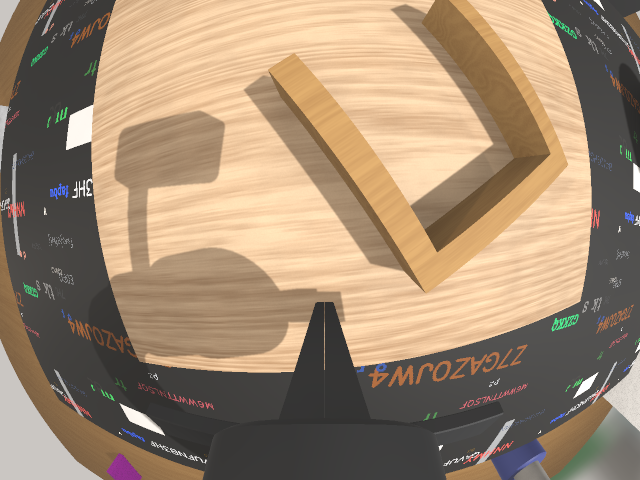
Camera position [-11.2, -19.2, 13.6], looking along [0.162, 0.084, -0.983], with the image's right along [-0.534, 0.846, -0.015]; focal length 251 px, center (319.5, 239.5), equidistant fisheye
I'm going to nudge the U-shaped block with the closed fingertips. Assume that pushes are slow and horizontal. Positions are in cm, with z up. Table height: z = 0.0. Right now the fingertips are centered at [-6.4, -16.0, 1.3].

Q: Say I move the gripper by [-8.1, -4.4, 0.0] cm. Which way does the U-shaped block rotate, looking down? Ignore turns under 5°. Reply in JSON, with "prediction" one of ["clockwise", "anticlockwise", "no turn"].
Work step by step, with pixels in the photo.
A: The push goes from [324, 304] to [337, 124].
In the photo, it goes mostly up.
The center of mass is at [458, 143].
The push's line passes left of the center of mass.
Pushing up, left of the center of mass, turns it clockwise.
Answer: {"prediction": "clockwise"}

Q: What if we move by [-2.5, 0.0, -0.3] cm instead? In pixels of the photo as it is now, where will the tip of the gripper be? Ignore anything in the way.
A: [350, 265]

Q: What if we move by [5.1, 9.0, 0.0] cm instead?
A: [390, 411]

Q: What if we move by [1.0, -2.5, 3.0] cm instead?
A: [262, 320]

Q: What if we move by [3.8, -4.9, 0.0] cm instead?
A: [217, 309]

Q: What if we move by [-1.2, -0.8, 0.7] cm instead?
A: [323, 282]

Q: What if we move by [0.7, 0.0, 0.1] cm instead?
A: [317, 315]
